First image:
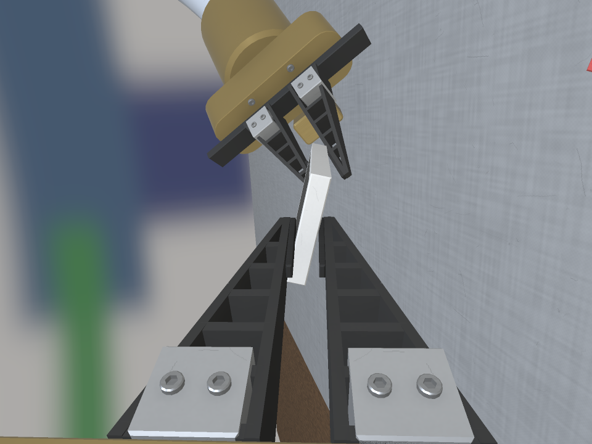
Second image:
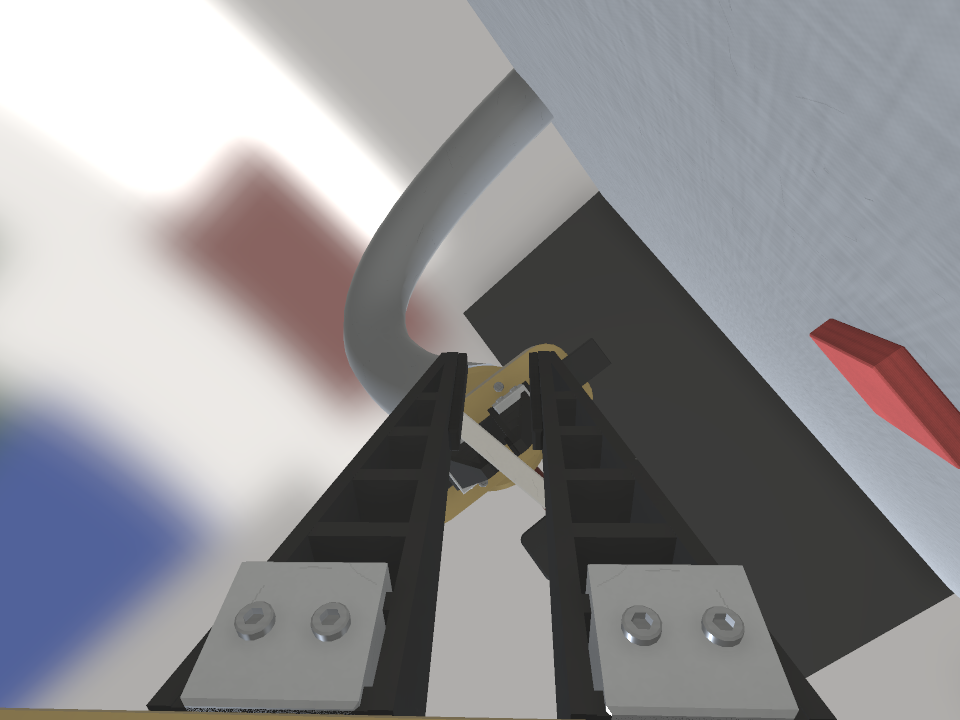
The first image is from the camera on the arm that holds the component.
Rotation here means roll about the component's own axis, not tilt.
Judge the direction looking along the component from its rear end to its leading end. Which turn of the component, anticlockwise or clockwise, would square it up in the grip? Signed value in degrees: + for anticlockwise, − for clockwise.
13
